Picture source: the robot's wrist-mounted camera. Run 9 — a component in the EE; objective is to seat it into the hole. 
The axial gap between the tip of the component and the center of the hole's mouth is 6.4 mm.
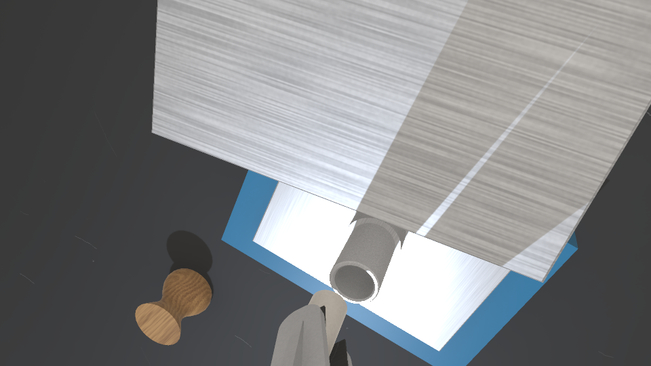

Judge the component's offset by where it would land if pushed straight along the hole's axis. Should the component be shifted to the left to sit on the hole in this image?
No
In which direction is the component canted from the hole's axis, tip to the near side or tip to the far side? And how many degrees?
2° to the far side
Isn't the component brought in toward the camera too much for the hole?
No
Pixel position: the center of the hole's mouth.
(353, 283)
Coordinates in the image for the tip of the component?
(328, 305)
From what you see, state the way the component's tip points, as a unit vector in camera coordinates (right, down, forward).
[0.29, -0.41, 0.86]
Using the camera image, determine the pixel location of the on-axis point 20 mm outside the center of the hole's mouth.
(333, 327)
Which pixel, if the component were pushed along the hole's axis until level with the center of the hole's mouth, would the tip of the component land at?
(335, 292)
